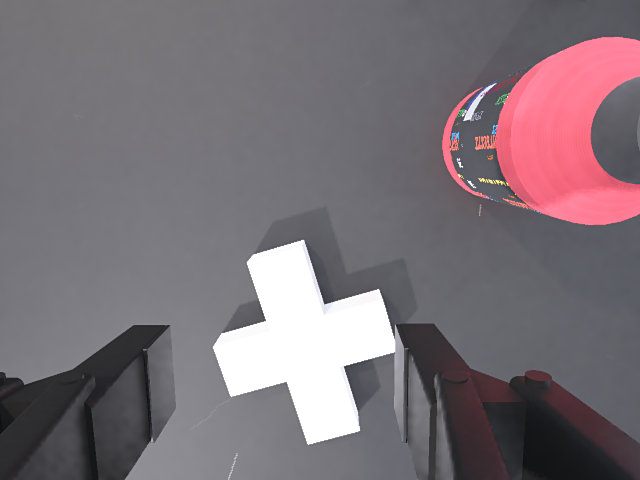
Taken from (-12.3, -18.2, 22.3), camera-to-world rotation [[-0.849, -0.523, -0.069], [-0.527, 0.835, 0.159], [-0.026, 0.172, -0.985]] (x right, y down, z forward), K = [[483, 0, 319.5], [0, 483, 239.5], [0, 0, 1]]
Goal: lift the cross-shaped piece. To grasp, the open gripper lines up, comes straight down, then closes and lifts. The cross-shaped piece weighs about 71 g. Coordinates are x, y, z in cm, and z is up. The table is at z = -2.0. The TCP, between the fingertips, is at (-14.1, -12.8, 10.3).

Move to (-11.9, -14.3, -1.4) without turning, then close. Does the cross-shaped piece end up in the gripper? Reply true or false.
false

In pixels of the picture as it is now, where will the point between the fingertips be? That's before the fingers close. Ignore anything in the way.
(283, 218)

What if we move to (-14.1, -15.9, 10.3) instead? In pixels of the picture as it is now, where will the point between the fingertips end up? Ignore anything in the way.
(343, 273)

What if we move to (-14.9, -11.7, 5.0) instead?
(298, 341)
